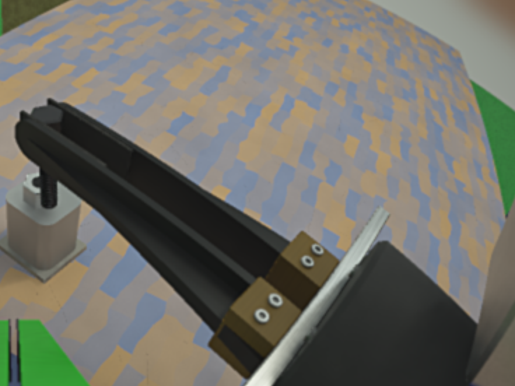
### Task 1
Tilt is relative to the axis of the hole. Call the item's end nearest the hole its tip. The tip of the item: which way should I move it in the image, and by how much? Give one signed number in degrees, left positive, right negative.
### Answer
3°
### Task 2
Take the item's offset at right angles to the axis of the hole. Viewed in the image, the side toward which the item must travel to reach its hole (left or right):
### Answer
Left
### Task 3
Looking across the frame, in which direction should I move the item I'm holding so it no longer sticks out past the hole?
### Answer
To the left.
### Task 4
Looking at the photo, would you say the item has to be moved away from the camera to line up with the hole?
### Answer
Yes
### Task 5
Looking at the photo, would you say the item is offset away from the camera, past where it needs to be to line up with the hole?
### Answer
No
